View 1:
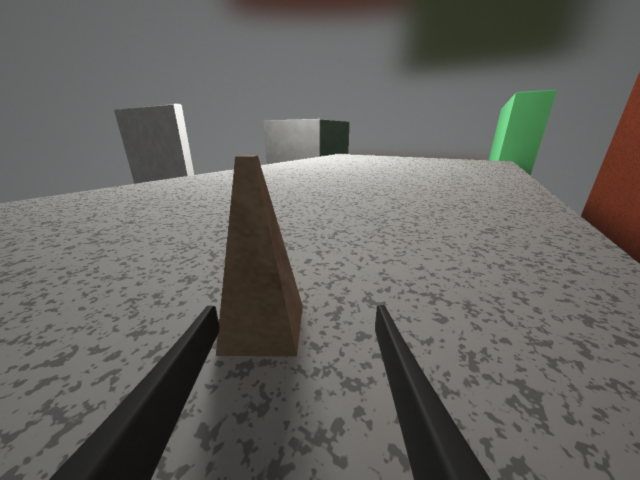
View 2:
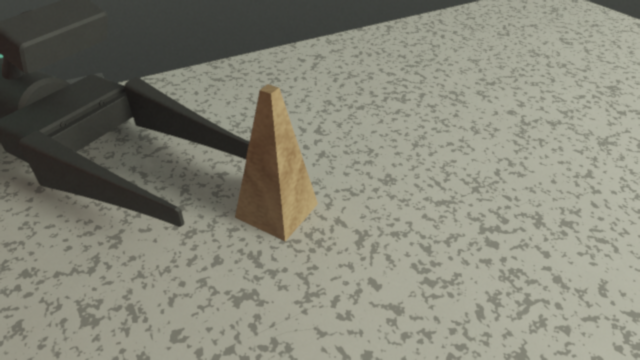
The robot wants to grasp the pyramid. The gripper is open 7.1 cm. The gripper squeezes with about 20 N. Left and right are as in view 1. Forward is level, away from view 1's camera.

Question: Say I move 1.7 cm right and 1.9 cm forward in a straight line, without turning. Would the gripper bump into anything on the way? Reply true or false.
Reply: true
